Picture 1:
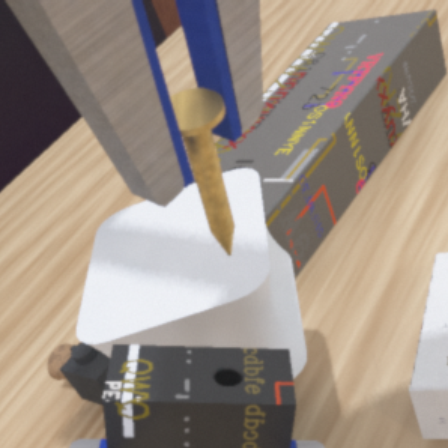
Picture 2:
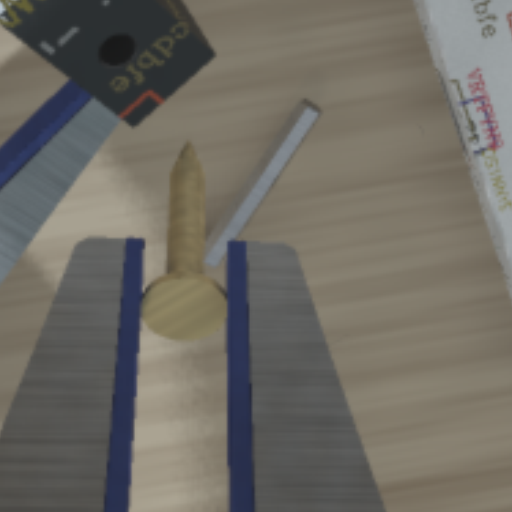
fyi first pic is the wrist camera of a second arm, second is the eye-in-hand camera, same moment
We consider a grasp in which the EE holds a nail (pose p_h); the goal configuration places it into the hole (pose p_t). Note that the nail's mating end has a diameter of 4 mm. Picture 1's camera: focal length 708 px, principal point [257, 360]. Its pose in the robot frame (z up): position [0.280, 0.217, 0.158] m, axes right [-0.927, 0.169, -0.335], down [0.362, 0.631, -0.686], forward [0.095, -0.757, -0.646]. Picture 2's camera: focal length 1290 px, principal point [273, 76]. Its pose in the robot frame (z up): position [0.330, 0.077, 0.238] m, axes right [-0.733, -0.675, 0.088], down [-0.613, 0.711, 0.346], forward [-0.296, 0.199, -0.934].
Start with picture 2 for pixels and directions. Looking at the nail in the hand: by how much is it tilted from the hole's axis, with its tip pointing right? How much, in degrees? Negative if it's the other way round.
18

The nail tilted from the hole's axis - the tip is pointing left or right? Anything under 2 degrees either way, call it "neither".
right

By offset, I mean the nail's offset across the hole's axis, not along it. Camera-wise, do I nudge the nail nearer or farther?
farther

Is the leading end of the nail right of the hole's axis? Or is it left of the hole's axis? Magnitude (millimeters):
2.3 mm right

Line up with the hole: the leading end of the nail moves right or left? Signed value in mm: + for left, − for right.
2.3

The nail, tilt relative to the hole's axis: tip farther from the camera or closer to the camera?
farther

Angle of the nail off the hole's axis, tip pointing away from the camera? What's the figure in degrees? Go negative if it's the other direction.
9
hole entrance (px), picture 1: [228, 376]
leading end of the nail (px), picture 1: [229, 254]
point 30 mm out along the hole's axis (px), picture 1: [236, 225]
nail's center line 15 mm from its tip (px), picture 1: [209, 181]
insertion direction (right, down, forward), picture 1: [-0.07, 0.77, 0.63]
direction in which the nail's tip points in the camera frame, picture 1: [0.16, 0.57, 0.80]
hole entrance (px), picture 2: [118, 51]
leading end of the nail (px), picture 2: [188, 143]
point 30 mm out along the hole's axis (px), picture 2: [194, 196]
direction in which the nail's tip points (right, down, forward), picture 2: [-0.04, -0.58, 0.82]
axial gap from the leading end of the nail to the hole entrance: 23.3 mm
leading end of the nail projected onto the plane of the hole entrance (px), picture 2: [129, 35]
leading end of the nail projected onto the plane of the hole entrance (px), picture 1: [224, 366]

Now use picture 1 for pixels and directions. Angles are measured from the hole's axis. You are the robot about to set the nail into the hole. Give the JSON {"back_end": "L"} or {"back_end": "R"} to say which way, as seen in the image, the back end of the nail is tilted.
{"back_end": "L"}

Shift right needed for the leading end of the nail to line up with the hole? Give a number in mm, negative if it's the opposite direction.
0.8

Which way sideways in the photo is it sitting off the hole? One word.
left
